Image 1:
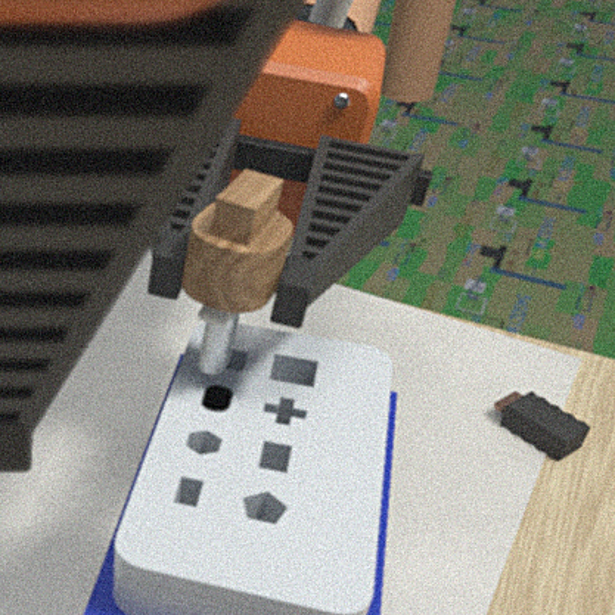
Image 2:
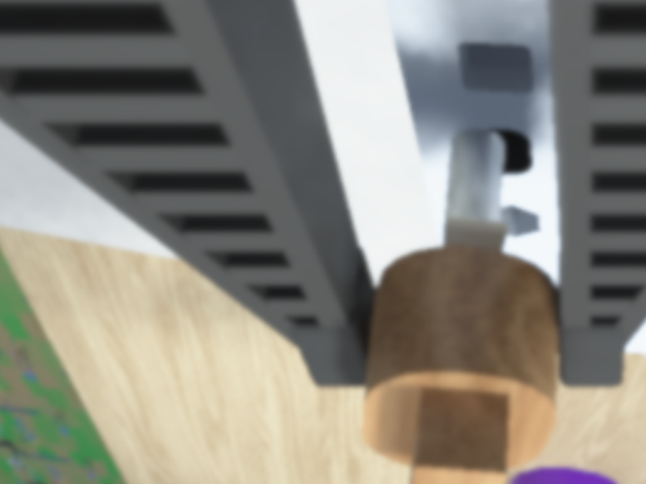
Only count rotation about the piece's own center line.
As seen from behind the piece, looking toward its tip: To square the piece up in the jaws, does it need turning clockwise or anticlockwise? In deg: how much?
Anticlockwise, 11 deg

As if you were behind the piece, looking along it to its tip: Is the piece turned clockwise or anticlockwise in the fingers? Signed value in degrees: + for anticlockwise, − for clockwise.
-11

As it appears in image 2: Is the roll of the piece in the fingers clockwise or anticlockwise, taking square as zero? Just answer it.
Clockwise

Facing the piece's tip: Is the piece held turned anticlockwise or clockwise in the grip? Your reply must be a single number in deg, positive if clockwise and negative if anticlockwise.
-11
